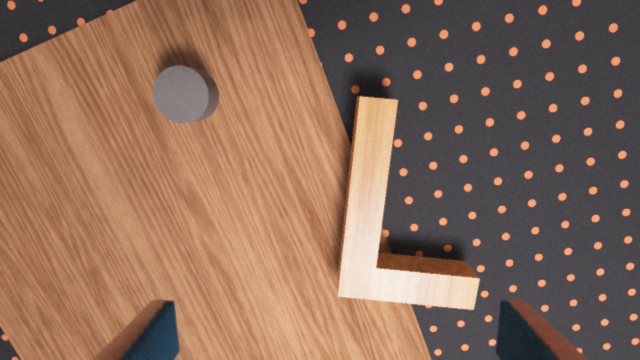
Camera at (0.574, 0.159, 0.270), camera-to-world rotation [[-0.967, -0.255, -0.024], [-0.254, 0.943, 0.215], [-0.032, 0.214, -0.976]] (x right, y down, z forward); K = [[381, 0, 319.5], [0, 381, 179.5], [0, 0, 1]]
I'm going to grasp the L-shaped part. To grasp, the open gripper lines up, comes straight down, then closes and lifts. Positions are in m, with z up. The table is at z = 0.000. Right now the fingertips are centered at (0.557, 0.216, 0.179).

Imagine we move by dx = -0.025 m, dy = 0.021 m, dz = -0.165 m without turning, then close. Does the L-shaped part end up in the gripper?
Yes
